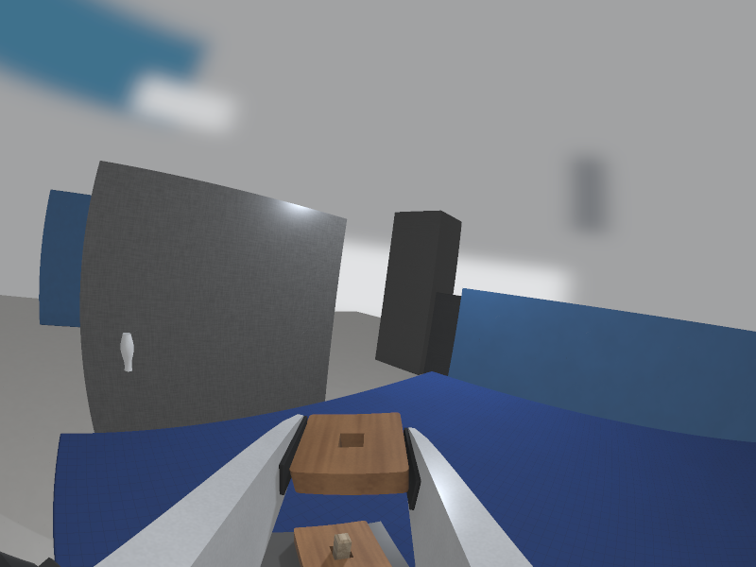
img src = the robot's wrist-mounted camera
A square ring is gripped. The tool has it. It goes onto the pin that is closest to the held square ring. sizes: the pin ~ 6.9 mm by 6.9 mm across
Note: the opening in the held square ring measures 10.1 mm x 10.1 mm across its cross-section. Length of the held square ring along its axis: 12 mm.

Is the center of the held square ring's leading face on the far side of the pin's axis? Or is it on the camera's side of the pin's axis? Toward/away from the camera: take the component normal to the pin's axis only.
Far side
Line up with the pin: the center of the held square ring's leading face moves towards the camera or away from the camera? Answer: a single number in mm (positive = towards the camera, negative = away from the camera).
3.7
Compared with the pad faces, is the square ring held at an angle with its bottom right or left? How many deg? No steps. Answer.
Right, 10°
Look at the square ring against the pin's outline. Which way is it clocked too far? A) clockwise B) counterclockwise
A
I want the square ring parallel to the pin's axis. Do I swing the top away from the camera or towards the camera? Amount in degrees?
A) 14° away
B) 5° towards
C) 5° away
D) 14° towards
C
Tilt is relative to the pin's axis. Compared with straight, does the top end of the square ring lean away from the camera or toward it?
toward
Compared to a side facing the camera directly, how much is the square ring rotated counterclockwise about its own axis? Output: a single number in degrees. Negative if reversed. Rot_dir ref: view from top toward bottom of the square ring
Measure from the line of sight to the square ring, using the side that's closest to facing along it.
-7
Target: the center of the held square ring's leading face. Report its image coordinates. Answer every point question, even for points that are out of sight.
(353, 460)
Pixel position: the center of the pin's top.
(343, 536)
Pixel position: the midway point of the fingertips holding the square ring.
(354, 435)
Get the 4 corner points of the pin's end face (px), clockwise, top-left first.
(338, 534), (346, 533), (348, 539), (340, 540)
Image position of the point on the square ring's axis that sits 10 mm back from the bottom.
(351, 443)
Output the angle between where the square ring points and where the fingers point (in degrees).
84°
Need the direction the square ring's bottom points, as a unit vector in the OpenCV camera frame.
[0.05, 0.99, 0.10]
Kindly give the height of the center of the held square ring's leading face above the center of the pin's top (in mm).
49.0 mm
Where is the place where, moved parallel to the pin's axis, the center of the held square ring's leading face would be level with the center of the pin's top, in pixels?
(344, 531)
